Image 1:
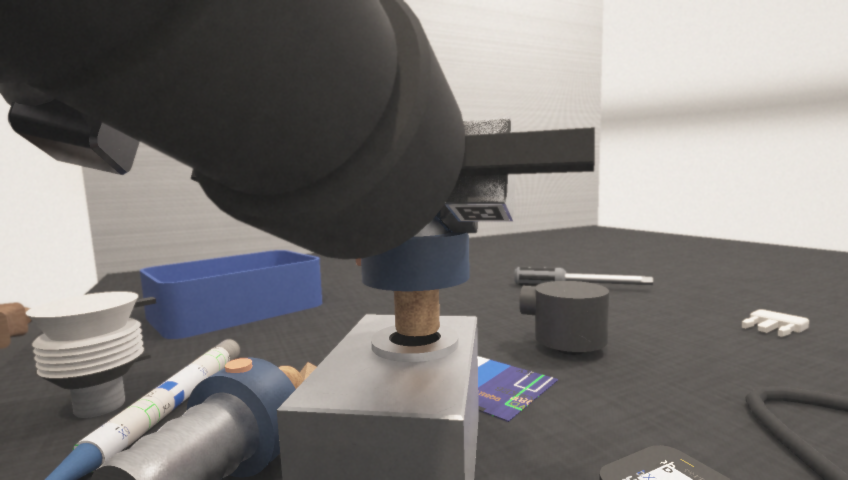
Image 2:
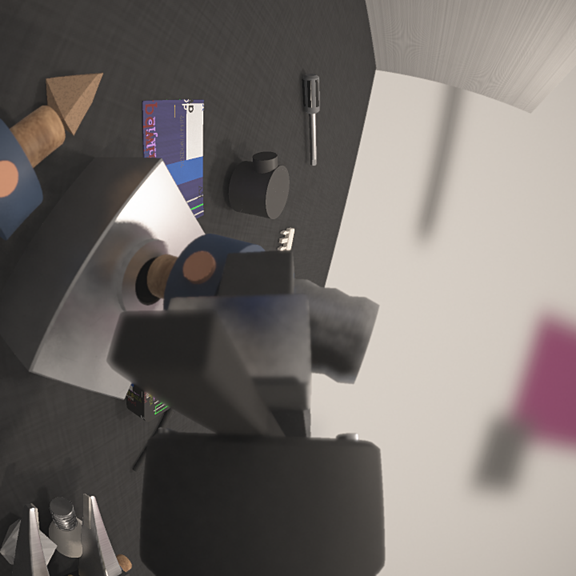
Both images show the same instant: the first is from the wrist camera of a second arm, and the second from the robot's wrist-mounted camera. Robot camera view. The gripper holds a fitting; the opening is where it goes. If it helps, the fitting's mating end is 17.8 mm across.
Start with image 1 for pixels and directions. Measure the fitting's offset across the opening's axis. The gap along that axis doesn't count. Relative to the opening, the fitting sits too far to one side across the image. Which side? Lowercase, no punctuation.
right

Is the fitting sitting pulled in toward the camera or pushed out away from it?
Pushed out away from the camera, 3.8 mm.

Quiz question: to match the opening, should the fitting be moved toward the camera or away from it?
Toward it

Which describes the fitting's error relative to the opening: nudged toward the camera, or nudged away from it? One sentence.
It's nudged away from the camera.
